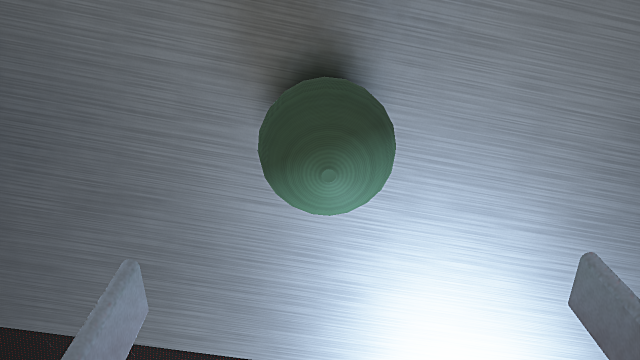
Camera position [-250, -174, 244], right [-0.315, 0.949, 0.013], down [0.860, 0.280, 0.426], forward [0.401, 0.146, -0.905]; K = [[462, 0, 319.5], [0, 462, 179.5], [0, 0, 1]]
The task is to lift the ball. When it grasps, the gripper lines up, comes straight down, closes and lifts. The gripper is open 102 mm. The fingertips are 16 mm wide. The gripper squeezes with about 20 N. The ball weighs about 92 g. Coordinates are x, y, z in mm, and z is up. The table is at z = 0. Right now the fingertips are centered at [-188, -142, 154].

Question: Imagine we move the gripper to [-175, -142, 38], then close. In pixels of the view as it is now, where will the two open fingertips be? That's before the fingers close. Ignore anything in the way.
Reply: [220, 151] and [434, 148]

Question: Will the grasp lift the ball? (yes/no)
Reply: yes

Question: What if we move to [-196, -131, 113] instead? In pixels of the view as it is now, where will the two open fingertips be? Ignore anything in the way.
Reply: [227, 191] and [549, 187]

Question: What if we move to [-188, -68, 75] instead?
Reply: [386, 209] and [630, 205]

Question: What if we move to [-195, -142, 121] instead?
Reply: [186, 196] and [527, 191]

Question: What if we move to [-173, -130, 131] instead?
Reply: [204, 285] and [542, 279]
